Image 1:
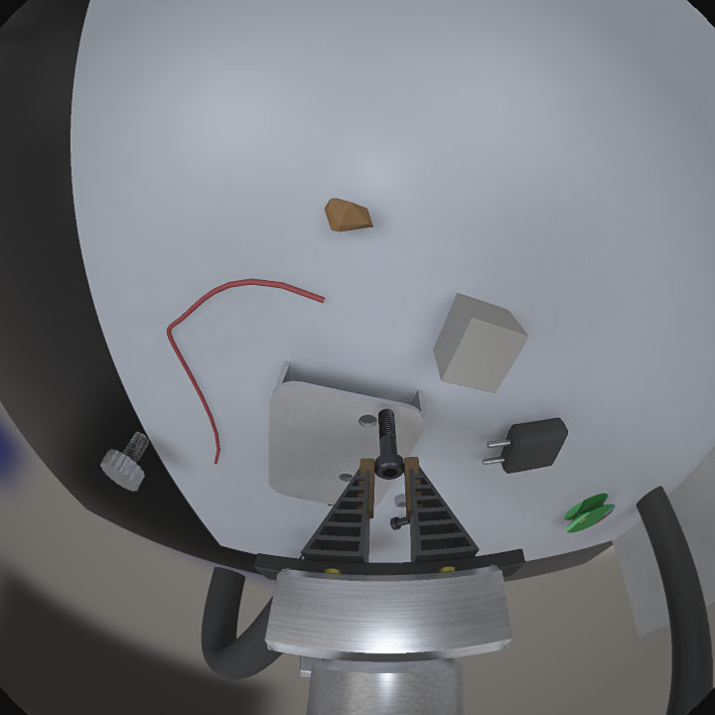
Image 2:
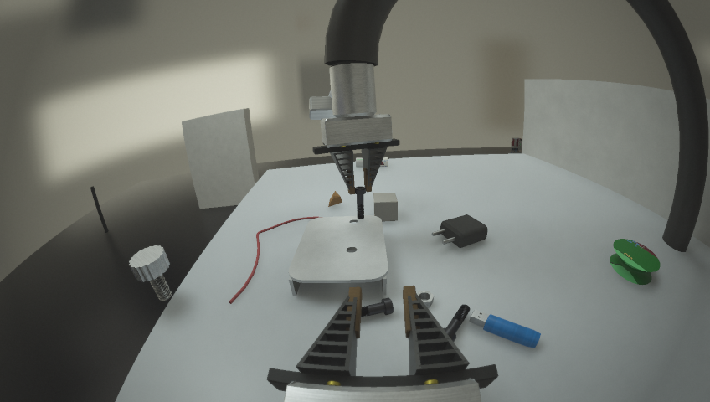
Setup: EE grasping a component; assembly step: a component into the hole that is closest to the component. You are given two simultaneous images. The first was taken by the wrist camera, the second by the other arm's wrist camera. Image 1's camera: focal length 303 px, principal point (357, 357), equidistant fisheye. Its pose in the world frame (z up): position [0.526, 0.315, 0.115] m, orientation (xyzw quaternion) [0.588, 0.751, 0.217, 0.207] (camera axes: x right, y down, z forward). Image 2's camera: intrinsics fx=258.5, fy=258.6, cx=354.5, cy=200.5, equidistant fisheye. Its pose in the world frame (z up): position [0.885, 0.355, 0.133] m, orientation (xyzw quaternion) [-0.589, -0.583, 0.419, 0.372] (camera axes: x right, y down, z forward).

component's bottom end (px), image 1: (386, 414)
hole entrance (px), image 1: (367, 421)
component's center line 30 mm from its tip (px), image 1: (389, 463)
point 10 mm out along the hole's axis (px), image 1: (367, 436)
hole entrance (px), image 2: (353, 221)
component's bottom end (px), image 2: (360, 217)
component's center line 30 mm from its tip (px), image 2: (360, 192)
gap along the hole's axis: 0.3 mm
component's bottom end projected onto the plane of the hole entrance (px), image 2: (360, 218)
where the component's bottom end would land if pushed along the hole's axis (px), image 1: (386, 413)

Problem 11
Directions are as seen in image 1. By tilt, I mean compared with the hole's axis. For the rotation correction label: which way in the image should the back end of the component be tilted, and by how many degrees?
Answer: Left, 2°

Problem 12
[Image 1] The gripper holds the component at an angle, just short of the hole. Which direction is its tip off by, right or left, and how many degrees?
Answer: Left, 2 degrees

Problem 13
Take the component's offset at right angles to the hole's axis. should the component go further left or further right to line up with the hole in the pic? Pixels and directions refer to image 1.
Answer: further left

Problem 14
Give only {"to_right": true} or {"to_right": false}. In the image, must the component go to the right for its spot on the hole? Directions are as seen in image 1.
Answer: {"to_right": false}

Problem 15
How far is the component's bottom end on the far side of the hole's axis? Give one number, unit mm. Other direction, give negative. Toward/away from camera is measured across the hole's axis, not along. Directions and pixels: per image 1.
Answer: -5.7
